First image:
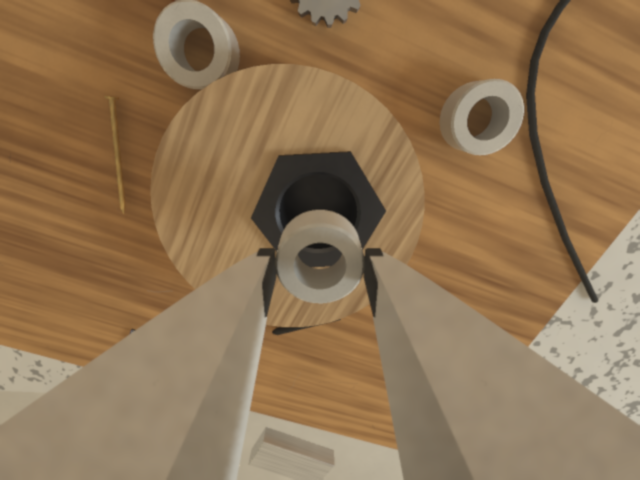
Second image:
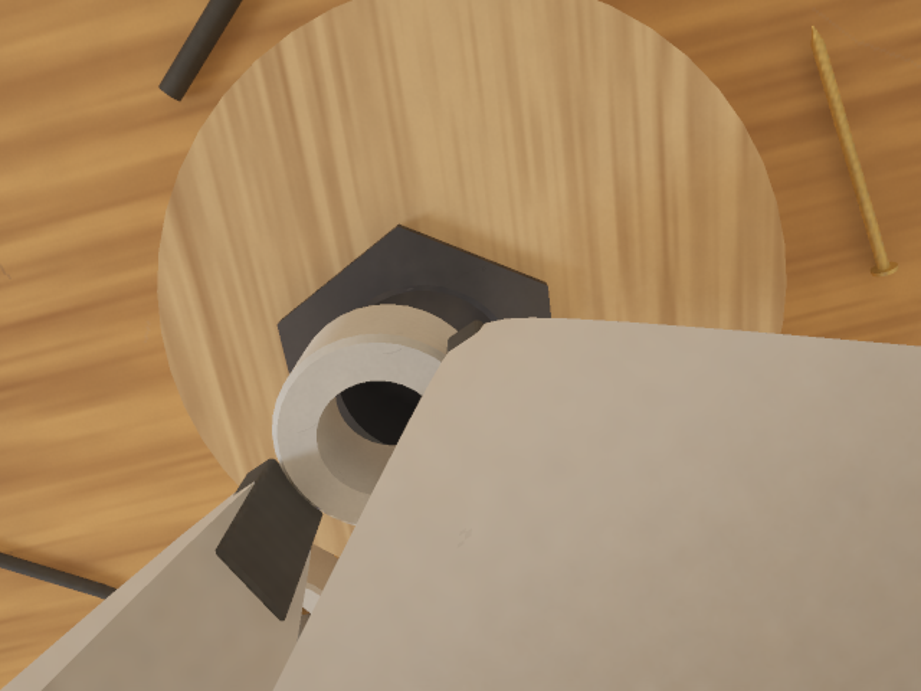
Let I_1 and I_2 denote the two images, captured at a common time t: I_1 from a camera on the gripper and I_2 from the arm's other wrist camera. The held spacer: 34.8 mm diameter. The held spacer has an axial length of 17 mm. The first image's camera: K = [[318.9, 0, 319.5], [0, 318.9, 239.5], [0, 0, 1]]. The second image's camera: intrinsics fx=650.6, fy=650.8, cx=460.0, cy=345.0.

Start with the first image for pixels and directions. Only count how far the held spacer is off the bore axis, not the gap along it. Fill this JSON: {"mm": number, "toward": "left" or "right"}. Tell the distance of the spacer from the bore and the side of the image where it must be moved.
{"mm": 0.8, "toward": "left"}

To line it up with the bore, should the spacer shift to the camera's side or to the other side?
the camera's side

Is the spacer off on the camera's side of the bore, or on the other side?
the other side
